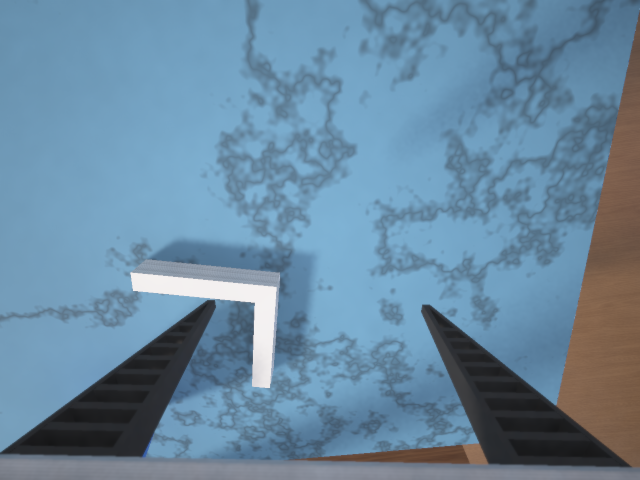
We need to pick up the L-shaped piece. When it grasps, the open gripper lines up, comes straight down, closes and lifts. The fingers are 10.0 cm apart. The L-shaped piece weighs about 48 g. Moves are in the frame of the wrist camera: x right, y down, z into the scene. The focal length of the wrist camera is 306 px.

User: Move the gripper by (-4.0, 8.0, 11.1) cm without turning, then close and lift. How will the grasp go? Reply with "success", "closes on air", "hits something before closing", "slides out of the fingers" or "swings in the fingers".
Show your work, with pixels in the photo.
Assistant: Open fingertips: (212, 370) and (330, 372)
Their height above the table: 0.7 cm
Way in: clear.
The fingers overlap it by 1.4 cm from their tips.
Width at the pads: 1.4 cm
Once gripped, the pads press on it head-on.
Weight: about 48 g
Center of mass: (235, 308), 6.8 cm horizontally from the middle of where it's gripped
The pads can hold that.
Answer: success
